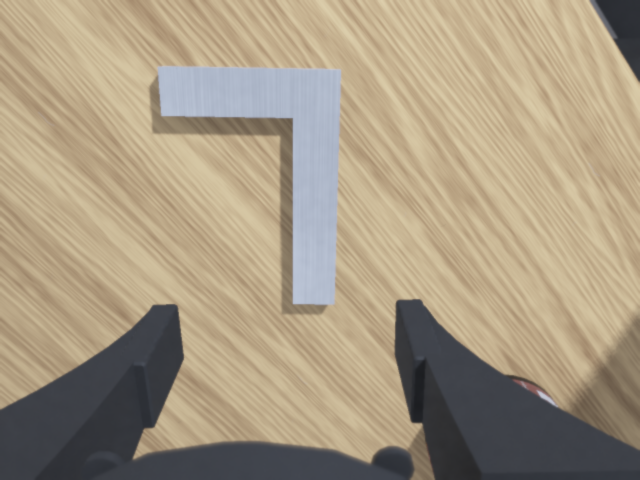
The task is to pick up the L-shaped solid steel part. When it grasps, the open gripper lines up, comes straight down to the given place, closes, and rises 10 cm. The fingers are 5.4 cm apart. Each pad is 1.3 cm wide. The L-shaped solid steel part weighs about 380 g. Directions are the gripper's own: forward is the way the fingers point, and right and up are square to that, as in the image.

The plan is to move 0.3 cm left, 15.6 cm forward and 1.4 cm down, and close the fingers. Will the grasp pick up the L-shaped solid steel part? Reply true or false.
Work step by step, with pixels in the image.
Open fingertips: (248, 210) and (350, 208)
Their height above the table: 0.5 cm
Way in: clear.
The fingers overlap it by 0.6 cm from their tips.
Width at the pads: 2.4 cm
Once gripped, the pads press on it about 5° from head-on.
Weight: about 380 g
Center of mass: (286, 159), 3.0 cm horizontally from the middle of where it's gripped
The pads can hold that.
Answer: true

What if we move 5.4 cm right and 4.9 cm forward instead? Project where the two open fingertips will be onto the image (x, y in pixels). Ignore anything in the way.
(374, 257) and (535, 253)

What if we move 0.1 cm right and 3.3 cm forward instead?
(209, 280) and (384, 276)

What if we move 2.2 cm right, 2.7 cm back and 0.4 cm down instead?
(256, 411) and (515, 406)

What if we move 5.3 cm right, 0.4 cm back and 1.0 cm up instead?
(394, 301) and (619, 296)

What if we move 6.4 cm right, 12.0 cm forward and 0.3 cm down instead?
(382, 207) and (499, 204)

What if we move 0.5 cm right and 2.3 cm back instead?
(180, 385) and (434, 380)

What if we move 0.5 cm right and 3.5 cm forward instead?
(224, 277) and (397, 273)

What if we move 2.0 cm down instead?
(189, 399) and (393, 395)
